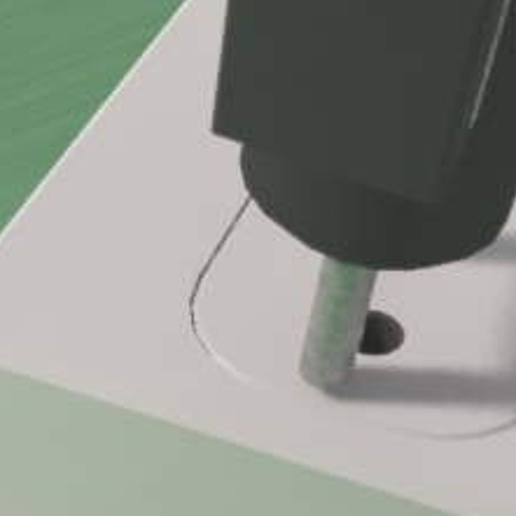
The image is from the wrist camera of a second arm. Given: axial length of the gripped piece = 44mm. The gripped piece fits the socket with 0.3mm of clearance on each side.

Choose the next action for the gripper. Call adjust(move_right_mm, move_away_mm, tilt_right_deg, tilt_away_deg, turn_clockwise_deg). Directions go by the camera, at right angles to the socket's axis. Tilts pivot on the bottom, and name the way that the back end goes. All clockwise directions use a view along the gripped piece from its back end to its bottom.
adjust(3.5, 6.8, -4, -1, 2)
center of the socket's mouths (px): (403, 265)
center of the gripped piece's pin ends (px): (355, 304)
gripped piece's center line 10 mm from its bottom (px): (378, 214)
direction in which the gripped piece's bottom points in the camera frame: [-0.16, 0.74, 0.65]
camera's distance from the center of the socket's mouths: 14.6 cm
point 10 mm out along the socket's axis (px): (418, 176)
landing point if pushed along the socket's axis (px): (354, 309)
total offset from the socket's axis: 7.7 mm
